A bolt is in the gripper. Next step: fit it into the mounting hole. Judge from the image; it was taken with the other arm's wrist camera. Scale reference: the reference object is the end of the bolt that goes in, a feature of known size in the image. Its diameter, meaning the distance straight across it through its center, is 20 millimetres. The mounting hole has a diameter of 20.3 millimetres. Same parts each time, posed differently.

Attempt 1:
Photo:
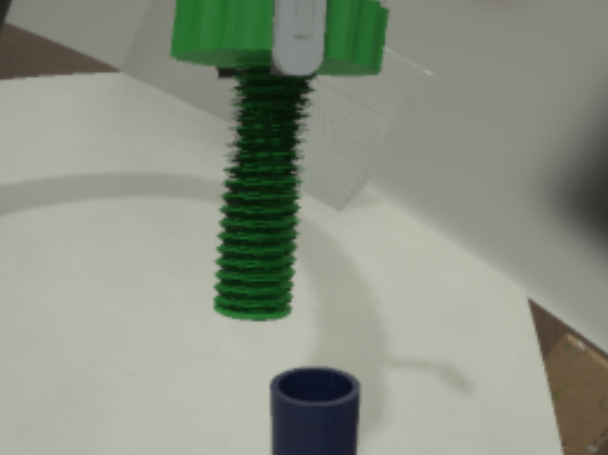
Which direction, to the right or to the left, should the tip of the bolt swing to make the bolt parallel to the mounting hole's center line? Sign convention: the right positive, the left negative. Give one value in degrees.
4.3

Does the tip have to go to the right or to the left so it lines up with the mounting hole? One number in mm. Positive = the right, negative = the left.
16.4
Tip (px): [252, 310]

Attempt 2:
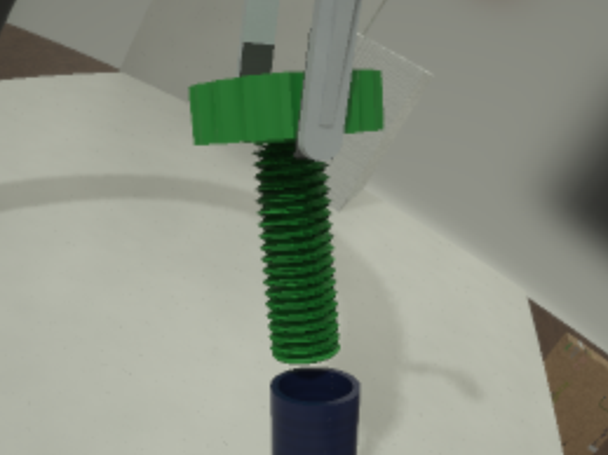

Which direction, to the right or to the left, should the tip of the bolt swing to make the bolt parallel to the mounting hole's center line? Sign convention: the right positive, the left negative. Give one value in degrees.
-5.6

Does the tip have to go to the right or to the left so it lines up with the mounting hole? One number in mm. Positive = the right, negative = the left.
2.8
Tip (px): [305, 352]

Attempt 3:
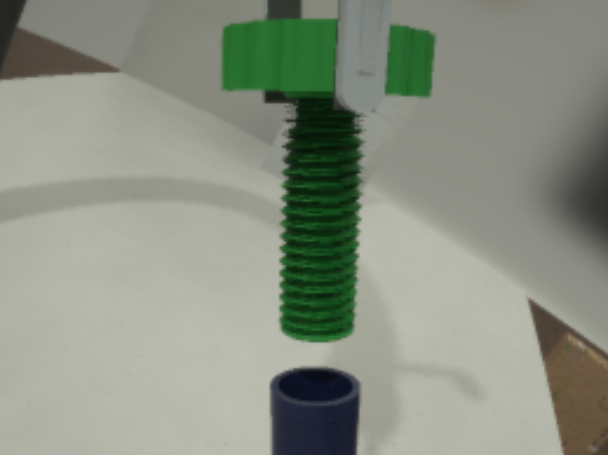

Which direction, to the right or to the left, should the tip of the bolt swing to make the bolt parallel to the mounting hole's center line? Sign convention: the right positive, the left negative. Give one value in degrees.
0.0

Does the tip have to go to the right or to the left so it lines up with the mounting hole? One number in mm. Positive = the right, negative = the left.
0.0
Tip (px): [316, 329]

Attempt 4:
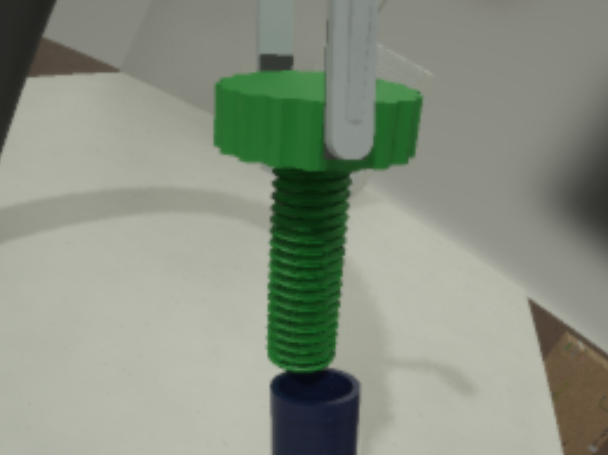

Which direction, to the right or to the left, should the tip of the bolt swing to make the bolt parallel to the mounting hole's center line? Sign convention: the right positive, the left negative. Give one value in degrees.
2.0

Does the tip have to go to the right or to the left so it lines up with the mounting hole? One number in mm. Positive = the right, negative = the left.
4.2
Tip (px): [300, 355]
